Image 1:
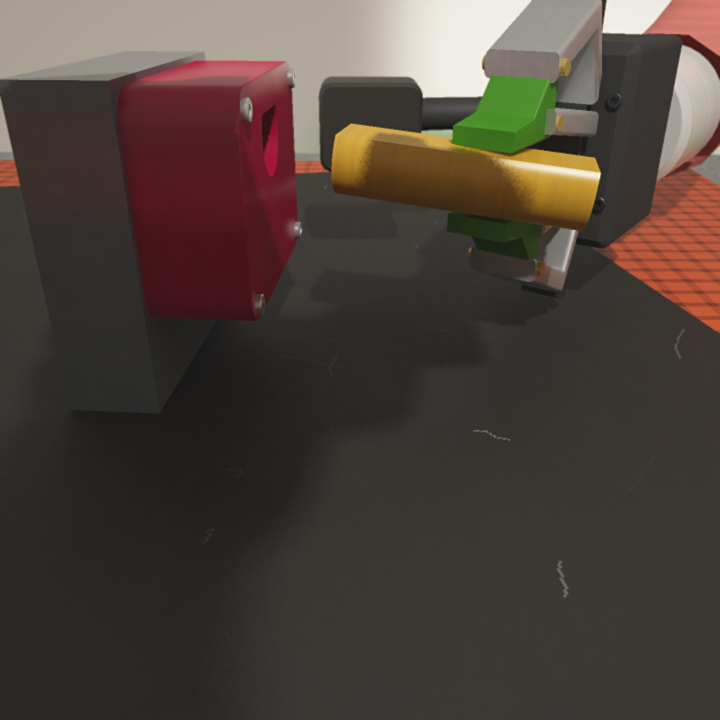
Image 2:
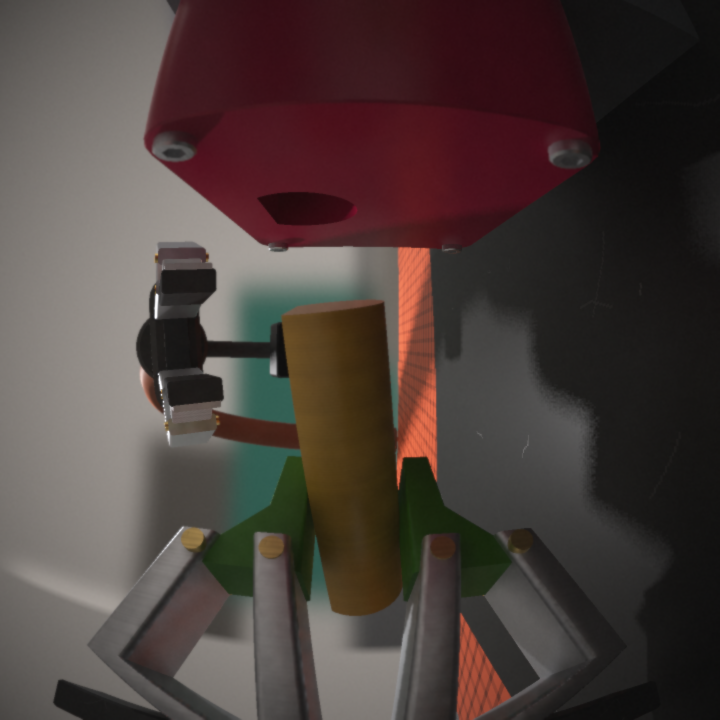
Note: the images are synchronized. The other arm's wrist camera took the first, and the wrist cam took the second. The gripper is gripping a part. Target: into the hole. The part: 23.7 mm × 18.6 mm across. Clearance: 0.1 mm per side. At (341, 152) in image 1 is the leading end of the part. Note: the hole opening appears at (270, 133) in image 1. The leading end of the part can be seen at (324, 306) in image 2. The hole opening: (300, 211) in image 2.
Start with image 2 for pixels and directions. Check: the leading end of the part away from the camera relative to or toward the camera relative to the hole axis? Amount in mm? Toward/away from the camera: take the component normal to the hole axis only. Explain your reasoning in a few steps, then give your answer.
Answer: Image 2: tip at (324, 306), hole at (300, 211)
Image 1: tip at (341, 152), hole at (270, 133)
Let g be the gap along the axis, d the offset away from image 2's camera, and s the offset to the right in image 2
s ≈ 5.2 mm
In image 2 it looks 18.5 mm out along the axis: 0.96 g + 0.3 d - 0.01 s = 18.5
In image 1 it looks 20.7 mm out along the axis: 0.98 g - 0.19 d + 0.01 s = 20.7
Solving: g = 20.4 mm, d = -3.4 mm
=> toward, 3.4 mm

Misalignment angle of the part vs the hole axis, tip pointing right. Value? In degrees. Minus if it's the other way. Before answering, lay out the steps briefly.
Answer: Tip at (324, 306)
50 mm back along its center line: (349, 520)
If it were straight, that would be at (327, 536)
The difference has a component of 24.6 px right
At about 4.34 px/mm, that's 24.6 / 4.34 = 5.7 mm
Its back end leans asin(5.7 / 50) = 7° that way, so its tip points left
=> -7

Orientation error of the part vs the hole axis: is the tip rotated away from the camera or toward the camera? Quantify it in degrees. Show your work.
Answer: If it were straight, the part would be seen about 87° from end-on
It's seen about 94° from end-on
Its back end leans 94 - 87 = 7° away from the camera, so its tip points toward the camera
=> toward, 7°
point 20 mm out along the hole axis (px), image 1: (339, 134)
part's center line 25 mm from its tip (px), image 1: (425, 164)
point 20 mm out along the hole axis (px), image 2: (298, 305)
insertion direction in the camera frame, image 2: [0.01, -1.00, -0.09]
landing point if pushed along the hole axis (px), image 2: (325, 206)
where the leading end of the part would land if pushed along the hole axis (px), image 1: (273, 151)

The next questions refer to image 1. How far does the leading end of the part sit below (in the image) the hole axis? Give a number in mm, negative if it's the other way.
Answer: 5.0

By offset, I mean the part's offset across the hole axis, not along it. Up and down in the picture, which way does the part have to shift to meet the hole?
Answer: Up

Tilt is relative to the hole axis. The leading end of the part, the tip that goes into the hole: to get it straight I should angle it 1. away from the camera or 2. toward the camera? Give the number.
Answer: 2
